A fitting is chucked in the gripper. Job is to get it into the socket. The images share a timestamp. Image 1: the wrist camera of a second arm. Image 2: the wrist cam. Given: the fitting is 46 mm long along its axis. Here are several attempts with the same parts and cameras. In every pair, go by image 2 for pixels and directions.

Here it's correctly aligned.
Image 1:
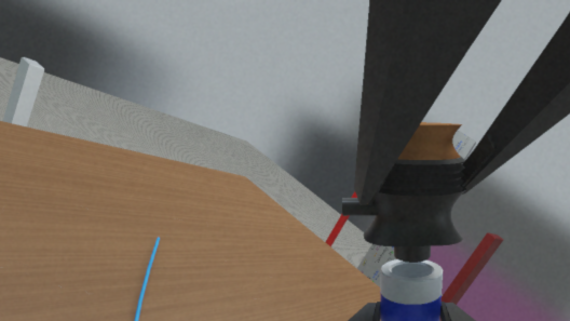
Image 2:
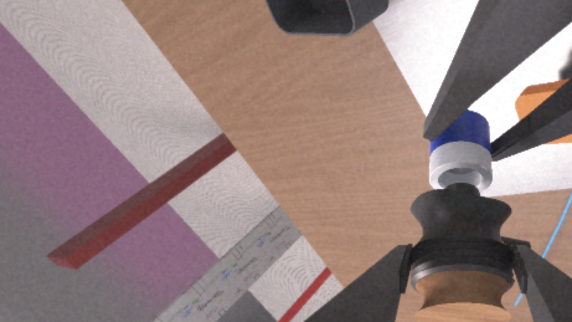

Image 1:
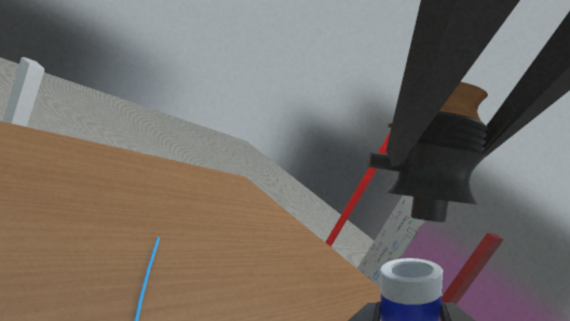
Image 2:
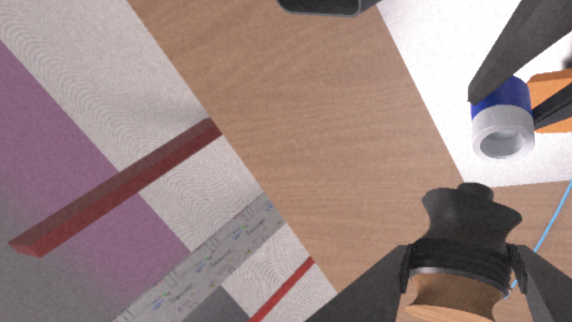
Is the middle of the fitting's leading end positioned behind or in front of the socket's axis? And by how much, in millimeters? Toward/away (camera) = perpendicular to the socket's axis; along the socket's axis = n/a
3.6 mm behind
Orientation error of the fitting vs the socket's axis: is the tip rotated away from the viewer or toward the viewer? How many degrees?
4 degrees toward
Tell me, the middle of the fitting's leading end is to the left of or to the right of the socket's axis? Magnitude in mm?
10.7 mm left

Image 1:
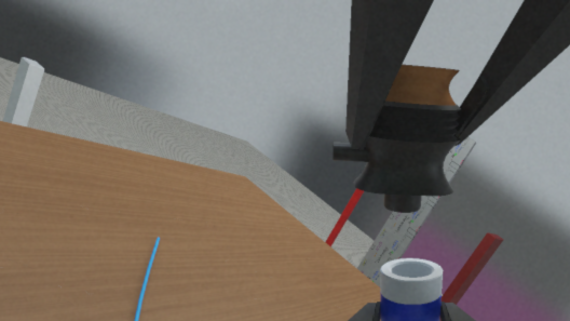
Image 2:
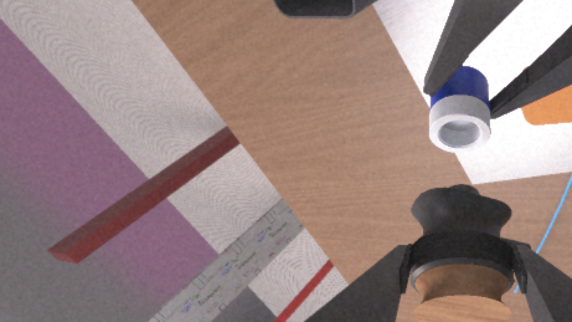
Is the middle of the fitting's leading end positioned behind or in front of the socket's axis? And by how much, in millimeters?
7.1 mm behind
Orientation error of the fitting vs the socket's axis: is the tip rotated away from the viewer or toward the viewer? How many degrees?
5 degrees away
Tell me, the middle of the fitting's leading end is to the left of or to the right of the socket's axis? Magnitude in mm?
0.3 mm right

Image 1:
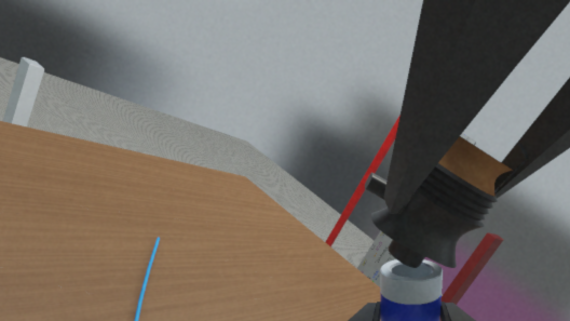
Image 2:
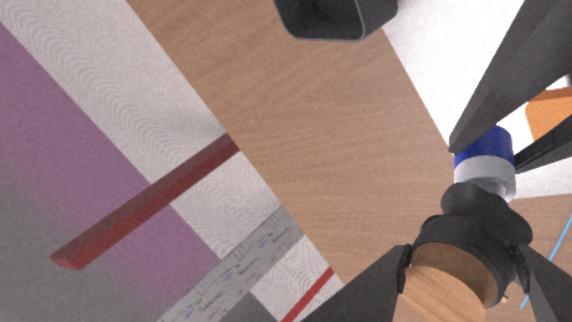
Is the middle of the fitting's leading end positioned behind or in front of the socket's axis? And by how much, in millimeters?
1.7 mm behind
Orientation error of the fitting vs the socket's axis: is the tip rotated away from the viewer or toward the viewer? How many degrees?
19 degrees away
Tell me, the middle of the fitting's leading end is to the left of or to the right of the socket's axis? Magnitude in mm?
2.7 mm right

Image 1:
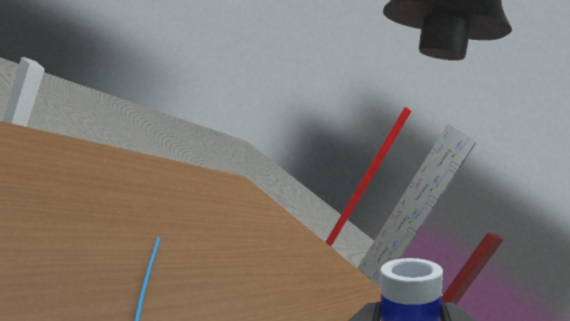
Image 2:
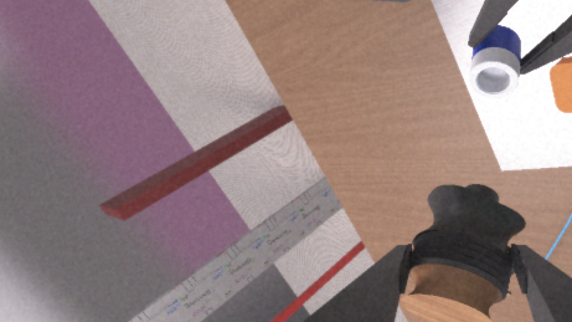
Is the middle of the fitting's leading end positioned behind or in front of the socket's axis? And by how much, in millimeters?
12.7 mm in front
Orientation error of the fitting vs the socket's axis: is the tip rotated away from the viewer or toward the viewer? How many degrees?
1 degree away
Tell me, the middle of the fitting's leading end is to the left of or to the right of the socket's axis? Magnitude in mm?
0.1 mm right
